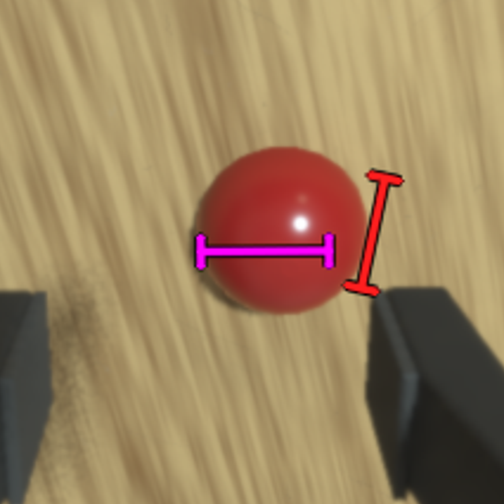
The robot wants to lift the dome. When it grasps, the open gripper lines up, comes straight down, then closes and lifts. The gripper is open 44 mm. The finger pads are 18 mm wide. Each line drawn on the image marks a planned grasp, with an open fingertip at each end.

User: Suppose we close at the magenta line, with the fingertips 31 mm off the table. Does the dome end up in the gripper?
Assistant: No.
